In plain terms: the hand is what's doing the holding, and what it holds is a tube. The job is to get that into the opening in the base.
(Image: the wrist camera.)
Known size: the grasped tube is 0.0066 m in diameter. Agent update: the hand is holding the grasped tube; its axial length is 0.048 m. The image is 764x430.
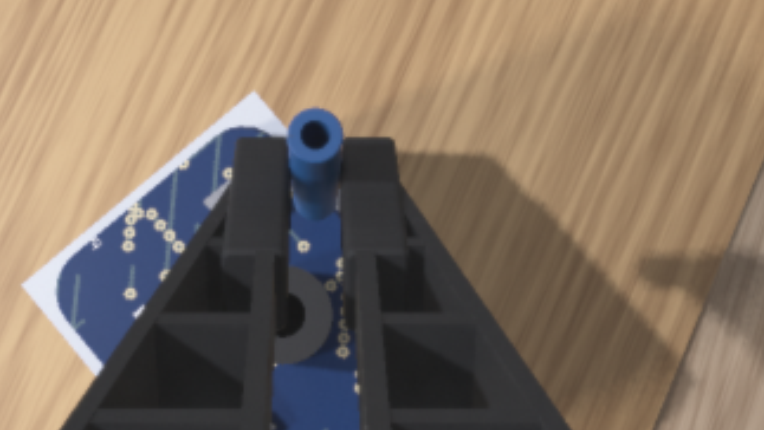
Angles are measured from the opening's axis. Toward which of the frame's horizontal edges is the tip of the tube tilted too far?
Toward the bottom edge
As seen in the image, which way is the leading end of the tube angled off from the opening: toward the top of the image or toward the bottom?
bottom
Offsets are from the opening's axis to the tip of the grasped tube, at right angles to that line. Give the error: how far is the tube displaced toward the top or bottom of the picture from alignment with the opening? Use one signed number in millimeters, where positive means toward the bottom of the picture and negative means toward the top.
-17.1 mm
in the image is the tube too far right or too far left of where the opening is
too far right
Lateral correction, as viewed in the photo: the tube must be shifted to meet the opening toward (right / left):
Left
